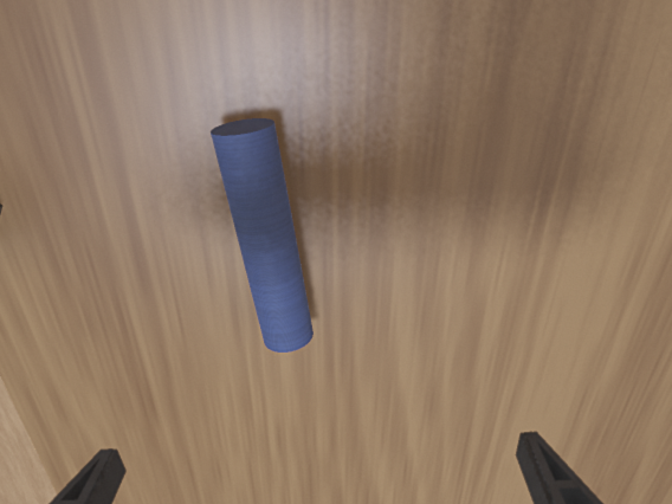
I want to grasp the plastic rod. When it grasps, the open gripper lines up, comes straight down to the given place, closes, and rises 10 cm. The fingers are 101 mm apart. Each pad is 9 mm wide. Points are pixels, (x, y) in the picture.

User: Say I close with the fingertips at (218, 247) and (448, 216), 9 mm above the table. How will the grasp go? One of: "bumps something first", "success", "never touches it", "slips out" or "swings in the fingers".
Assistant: success
